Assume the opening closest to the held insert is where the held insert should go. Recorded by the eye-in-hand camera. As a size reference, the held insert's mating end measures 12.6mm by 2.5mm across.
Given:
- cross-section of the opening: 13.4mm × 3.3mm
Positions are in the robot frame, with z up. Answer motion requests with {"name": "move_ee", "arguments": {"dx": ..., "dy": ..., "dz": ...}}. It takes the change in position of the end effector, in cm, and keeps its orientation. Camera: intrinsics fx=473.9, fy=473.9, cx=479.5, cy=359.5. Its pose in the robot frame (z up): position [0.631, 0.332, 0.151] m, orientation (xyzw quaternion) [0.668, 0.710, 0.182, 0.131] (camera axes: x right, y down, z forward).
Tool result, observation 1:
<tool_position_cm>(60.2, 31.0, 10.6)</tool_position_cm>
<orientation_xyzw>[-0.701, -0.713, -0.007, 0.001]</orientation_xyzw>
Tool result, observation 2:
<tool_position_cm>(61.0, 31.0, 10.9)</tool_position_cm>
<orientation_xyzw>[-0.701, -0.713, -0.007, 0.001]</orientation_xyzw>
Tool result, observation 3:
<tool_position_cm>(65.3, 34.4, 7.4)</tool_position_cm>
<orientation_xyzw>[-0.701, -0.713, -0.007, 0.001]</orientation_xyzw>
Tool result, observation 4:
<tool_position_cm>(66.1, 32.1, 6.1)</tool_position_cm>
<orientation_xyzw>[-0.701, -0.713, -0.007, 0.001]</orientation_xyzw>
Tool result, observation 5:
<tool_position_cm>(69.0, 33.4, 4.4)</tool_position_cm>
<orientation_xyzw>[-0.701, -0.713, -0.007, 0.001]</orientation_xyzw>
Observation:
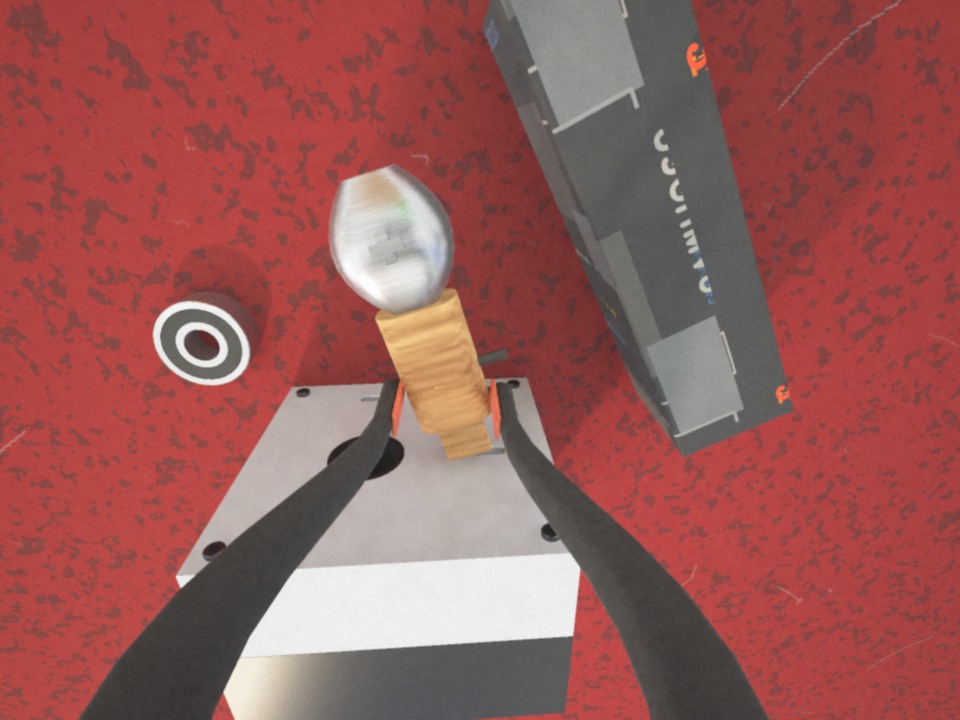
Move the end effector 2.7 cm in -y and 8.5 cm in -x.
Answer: {"name": "move_ee", "arguments": {"dx": -8.5, "dy": -2.7, "dz": 0.0}}
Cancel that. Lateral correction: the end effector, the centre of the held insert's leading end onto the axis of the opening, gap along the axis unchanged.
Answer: {"name": "move_ee", "arguments": {"dx": 0.0, "dy": 0.3, "dz": -0.4}}
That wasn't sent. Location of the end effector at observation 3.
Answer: (65.3, 34.4, 7.4)
